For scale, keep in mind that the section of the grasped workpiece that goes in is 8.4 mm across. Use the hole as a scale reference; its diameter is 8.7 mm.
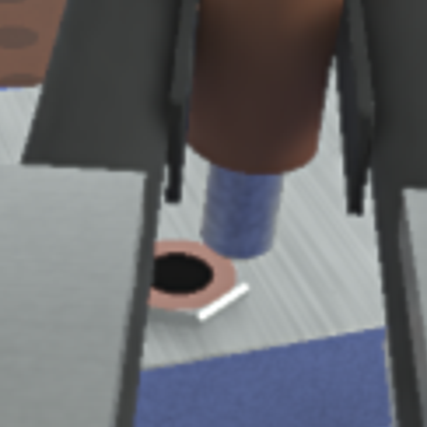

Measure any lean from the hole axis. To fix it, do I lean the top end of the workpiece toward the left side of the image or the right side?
Left side
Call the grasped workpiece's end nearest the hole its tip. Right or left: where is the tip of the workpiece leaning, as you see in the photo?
left
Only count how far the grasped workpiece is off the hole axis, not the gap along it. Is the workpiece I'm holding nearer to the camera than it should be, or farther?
It's nearer than it should be.
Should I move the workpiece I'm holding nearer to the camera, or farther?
I should move it farther.
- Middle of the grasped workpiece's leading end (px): (236, 245)
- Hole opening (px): (177, 273)
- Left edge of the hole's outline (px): (141, 271)
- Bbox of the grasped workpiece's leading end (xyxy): [210, 230, 262, 260]
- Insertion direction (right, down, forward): [-0.07, 0.87, 0.48]
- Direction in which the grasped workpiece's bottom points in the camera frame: [-0.12, 0.87, 0.48]
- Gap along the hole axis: 0.94 cm
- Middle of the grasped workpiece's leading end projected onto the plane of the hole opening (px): (231, 312)
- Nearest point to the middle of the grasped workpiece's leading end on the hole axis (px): (181, 207)
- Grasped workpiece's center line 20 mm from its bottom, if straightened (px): (247, 89)
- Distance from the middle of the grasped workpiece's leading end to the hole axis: 0.95 cm
